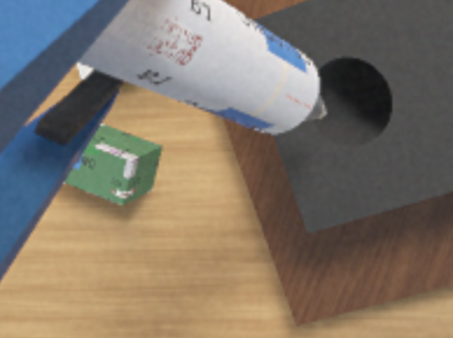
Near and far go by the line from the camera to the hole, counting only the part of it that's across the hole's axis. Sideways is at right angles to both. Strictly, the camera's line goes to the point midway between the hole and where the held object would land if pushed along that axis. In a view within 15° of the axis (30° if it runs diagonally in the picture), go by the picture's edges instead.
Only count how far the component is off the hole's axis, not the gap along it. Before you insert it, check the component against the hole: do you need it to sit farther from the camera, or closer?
Farther

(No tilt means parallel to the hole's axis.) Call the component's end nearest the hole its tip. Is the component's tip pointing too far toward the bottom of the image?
Yes

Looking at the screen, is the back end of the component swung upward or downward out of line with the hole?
upward
